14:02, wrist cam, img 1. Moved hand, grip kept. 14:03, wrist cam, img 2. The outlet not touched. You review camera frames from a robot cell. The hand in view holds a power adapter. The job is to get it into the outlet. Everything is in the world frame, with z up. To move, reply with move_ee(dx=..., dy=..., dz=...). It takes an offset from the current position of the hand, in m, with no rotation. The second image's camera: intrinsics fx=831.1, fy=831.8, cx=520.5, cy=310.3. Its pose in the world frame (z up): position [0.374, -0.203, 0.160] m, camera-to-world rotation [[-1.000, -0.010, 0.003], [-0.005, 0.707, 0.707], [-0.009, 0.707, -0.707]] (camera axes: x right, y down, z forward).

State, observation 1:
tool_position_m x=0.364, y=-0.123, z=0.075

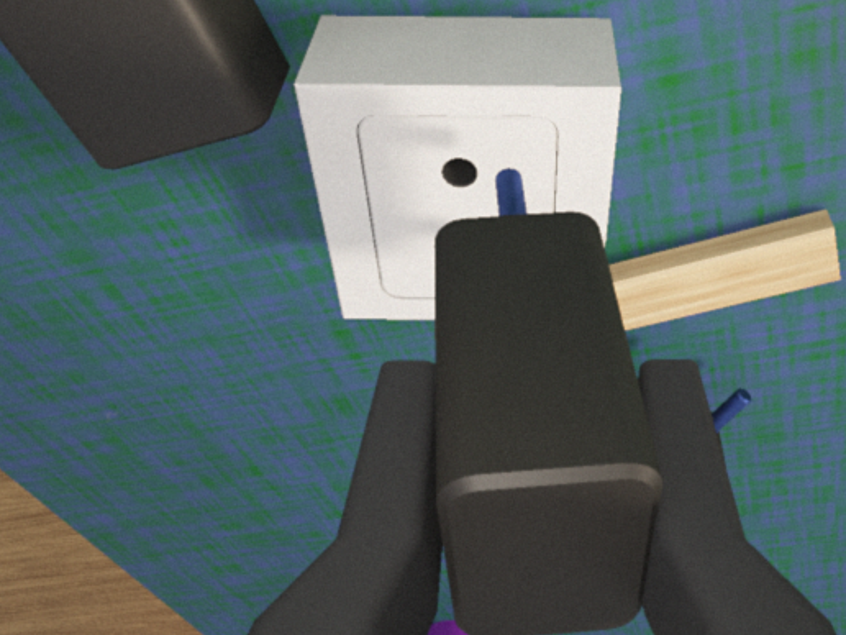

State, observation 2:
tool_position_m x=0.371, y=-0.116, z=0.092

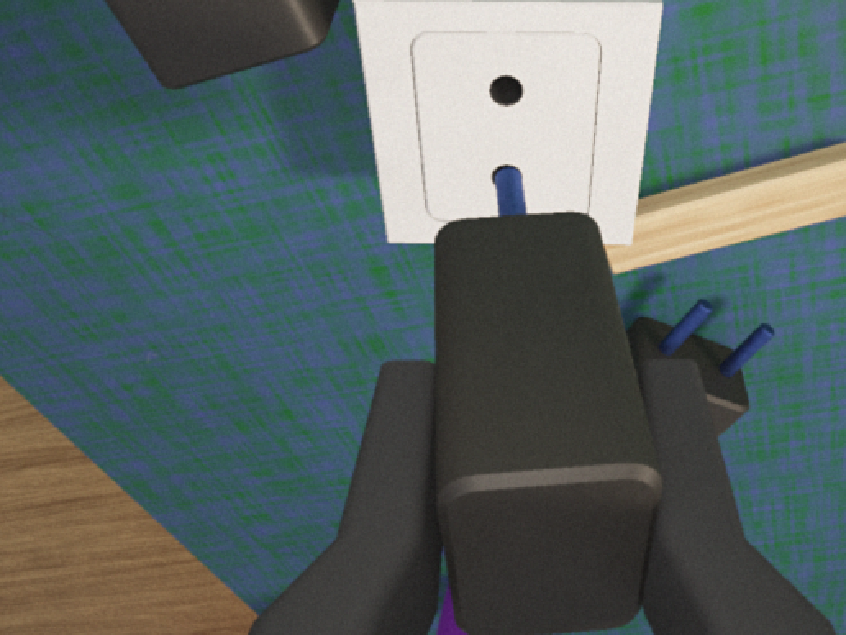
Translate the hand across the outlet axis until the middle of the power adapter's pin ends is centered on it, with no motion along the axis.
move_ee(dx=0.001, dy=0.000, dz=0.000)
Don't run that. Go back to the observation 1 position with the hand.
move_ee(dx=-0.007, dy=-0.007, dz=-0.017)
